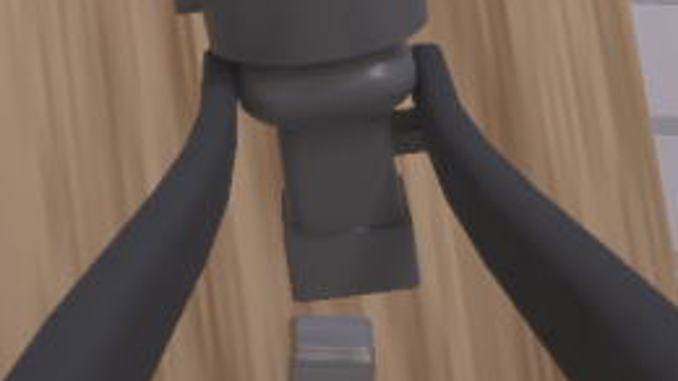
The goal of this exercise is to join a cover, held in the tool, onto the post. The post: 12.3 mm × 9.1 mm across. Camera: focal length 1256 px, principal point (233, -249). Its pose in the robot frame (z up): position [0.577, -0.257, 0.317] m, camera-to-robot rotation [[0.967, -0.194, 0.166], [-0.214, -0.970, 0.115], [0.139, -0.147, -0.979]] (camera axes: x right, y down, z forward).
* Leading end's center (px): (353, 266)
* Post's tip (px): (331, 330)
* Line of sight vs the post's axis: 51 degrees
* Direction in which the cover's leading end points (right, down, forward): [0.15, 0.98, 0.16]
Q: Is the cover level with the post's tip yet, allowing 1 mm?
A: No
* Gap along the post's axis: 10.6 mm
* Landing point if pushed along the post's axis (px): (351, 330)
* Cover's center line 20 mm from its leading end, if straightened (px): (358, 141)
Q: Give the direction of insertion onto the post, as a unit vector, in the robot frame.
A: [-0.16, -0.91, -0.38]
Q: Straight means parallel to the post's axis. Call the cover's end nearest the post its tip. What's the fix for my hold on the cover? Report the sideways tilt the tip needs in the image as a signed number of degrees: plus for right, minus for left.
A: -10°
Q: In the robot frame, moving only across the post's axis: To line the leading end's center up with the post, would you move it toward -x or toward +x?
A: -x
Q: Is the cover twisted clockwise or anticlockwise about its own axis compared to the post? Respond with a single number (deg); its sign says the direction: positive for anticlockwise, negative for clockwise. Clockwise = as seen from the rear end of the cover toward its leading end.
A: 1
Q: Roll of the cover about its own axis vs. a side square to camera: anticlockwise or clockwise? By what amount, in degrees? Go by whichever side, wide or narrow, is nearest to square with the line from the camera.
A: 0 degrees
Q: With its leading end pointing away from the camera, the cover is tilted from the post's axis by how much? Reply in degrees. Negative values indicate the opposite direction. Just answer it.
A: -3
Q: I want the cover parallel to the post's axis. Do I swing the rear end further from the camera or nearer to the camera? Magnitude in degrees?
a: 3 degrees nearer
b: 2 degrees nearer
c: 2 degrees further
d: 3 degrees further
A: a
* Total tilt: 10 degrees
